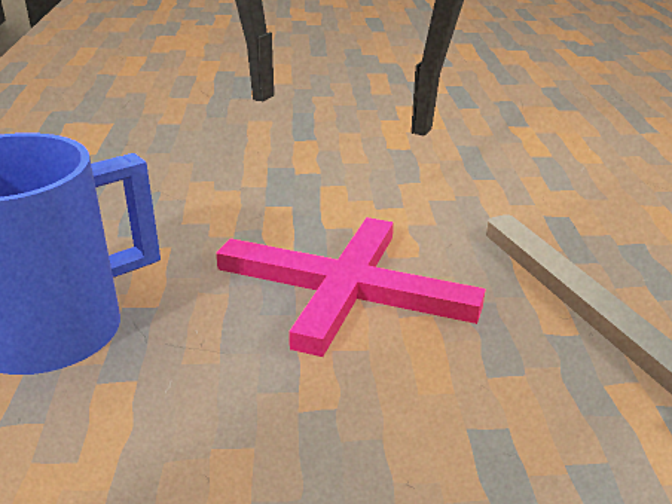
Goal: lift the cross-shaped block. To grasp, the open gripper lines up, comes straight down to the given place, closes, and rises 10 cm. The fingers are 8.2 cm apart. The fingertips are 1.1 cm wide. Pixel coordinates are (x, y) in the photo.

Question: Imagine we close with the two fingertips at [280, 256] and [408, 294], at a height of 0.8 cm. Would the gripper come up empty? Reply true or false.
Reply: true
